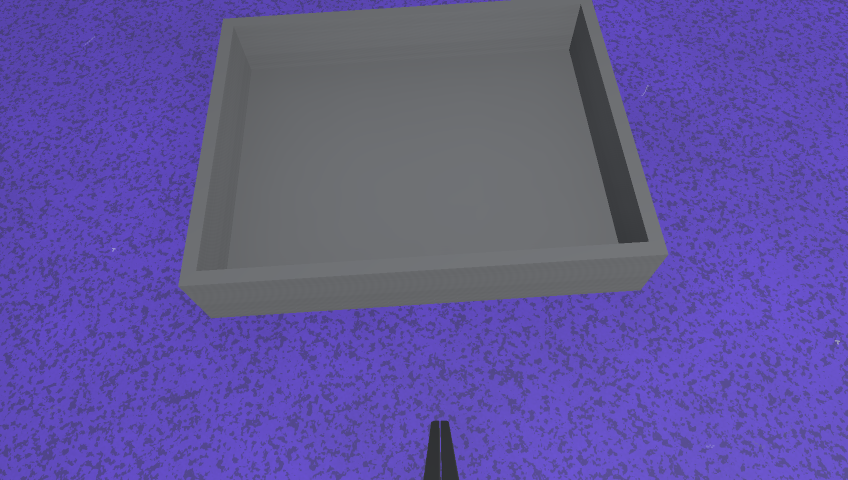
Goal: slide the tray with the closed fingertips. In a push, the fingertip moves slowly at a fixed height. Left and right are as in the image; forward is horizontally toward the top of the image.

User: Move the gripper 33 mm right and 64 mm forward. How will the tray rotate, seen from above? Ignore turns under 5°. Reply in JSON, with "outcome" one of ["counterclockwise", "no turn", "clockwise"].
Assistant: {"outcome": "counterclockwise"}
